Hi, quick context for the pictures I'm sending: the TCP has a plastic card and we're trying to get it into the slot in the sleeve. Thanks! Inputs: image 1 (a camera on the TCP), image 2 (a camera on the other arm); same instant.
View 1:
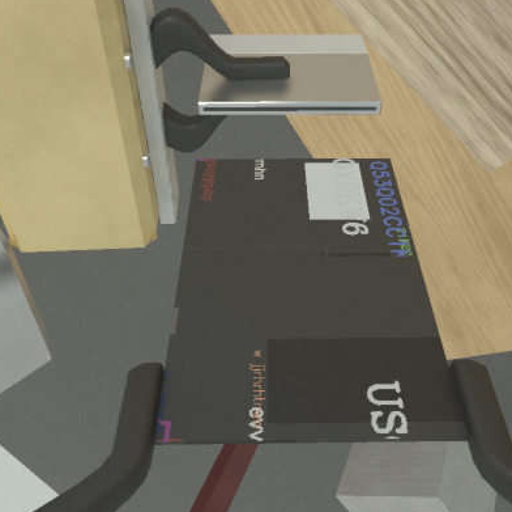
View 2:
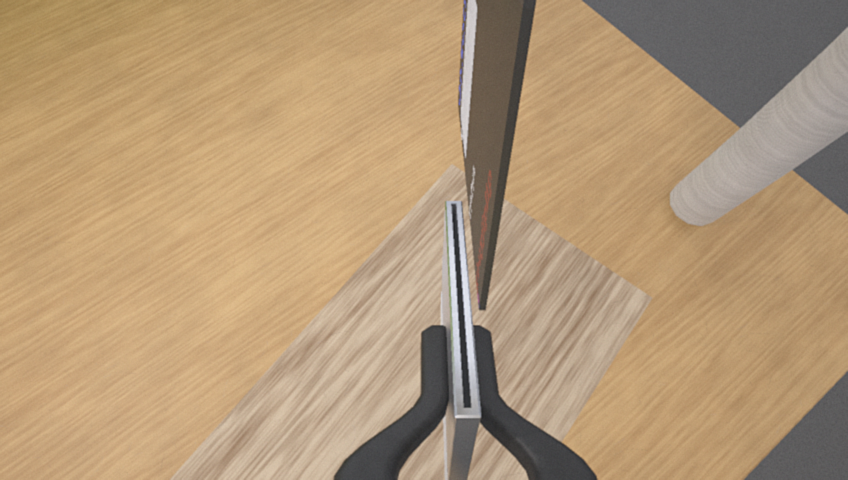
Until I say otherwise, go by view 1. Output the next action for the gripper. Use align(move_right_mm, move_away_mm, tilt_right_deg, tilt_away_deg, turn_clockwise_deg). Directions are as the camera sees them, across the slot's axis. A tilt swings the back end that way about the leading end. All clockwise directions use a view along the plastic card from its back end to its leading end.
align(0.0, 0.0, 0, 0, 0)
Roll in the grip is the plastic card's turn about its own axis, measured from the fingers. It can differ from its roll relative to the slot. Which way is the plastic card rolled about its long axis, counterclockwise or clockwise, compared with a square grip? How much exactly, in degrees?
0°
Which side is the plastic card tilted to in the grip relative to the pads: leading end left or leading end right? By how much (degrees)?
0°
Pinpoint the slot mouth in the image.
(290, 108)
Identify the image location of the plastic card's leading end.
(293, 159)
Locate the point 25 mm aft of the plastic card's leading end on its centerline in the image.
(297, 216)
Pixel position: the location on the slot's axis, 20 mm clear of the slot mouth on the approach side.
(292, 143)
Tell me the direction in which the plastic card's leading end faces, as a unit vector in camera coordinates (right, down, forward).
[-0.02, -0.69, 0.73]
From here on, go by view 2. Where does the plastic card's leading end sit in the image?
(468, 181)
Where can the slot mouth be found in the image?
(459, 285)
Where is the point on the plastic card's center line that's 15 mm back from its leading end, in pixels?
(475, 100)
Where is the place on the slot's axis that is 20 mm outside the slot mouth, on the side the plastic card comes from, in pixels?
(465, 217)
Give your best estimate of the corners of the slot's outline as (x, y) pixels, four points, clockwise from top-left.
(451, 206), (456, 206), (471, 403), (463, 403)
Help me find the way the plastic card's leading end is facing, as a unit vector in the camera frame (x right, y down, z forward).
[0.00, 0.70, 0.72]
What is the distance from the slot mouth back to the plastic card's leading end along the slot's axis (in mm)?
28
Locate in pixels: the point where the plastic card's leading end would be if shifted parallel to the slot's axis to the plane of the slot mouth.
(459, 285)
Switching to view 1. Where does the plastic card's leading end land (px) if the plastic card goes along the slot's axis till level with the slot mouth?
(290, 108)
